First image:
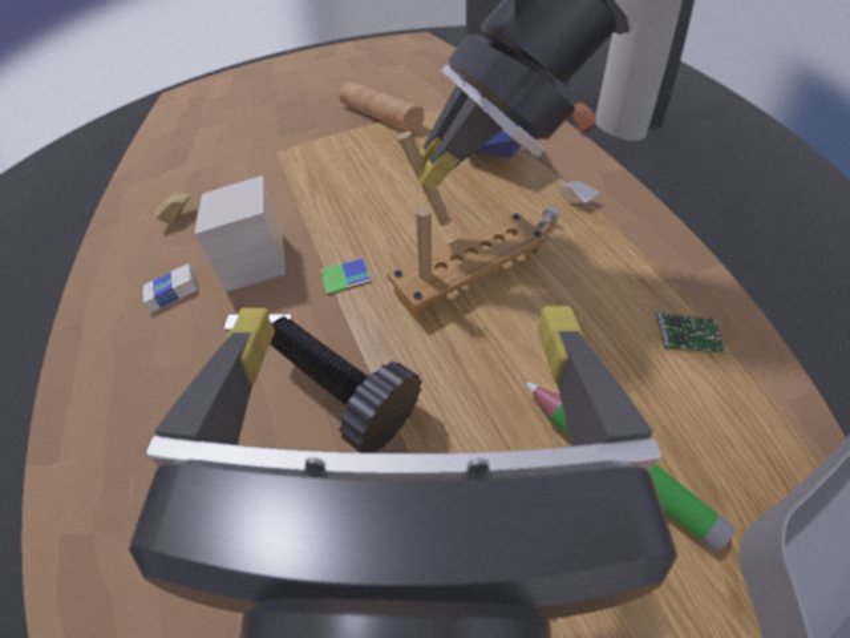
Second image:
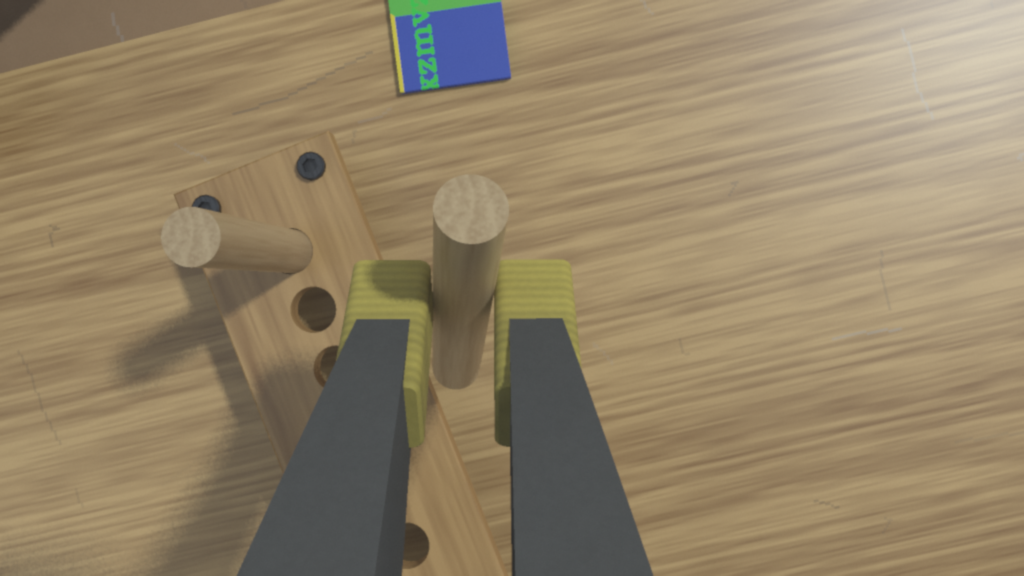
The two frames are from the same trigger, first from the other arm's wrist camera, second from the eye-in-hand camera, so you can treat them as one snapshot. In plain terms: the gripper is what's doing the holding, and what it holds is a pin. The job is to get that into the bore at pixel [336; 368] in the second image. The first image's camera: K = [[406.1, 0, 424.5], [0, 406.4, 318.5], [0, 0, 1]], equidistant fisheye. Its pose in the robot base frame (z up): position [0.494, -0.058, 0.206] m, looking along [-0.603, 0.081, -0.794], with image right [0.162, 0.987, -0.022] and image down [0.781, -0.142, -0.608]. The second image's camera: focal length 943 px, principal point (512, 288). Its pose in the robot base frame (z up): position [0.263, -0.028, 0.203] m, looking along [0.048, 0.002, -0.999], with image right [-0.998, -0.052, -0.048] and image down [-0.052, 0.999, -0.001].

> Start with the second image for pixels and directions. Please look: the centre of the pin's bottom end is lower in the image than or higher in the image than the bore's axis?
Higher

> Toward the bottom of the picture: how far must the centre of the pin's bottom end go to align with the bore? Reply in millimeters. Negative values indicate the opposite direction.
2

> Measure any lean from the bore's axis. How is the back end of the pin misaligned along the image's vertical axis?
Tilted up

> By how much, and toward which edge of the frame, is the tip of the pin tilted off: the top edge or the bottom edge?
19.7° toward the bottom edge

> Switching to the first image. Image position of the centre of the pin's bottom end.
(445, 221)

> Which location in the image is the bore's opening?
(456, 259)

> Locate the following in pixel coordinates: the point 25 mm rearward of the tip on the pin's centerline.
(431, 192)

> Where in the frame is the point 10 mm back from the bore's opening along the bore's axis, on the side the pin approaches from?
(457, 247)

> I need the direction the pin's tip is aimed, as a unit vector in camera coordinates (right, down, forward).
[0.38, 0.60, 0.70]

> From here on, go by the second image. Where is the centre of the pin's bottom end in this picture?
(456, 366)

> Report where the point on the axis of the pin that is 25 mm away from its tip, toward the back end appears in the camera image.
(460, 325)

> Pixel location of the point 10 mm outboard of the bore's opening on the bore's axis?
(324, 373)

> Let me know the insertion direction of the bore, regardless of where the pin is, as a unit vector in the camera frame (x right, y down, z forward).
[0.05, 0.00, 1.00]

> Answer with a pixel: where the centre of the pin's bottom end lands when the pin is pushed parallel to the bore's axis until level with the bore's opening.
(462, 361)

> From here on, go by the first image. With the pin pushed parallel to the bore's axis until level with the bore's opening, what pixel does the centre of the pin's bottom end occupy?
(445, 235)
